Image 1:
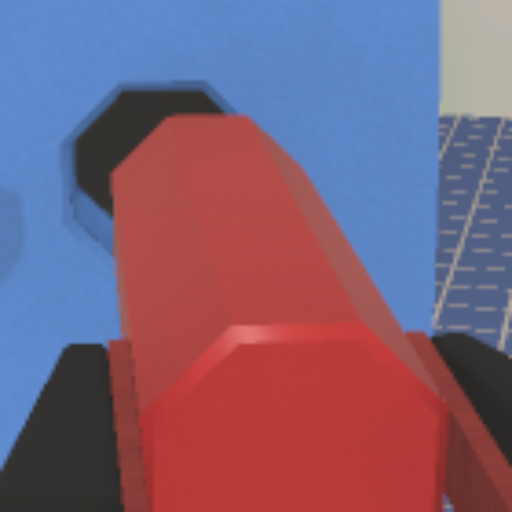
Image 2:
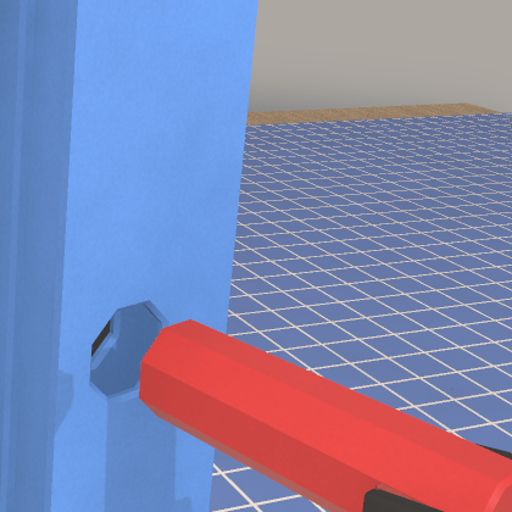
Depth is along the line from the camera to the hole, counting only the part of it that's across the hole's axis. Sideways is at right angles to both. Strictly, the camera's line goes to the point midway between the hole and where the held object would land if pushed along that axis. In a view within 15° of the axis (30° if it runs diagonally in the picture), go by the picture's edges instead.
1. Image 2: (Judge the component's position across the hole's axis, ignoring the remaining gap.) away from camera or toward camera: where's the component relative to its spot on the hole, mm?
away from camera, 4 mm

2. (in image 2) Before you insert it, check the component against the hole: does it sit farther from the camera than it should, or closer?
Farther

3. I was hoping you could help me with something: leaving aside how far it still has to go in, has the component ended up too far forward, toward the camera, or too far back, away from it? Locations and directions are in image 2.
back

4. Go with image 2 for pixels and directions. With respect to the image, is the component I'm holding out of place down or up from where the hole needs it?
up

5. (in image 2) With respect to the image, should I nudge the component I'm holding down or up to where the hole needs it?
down
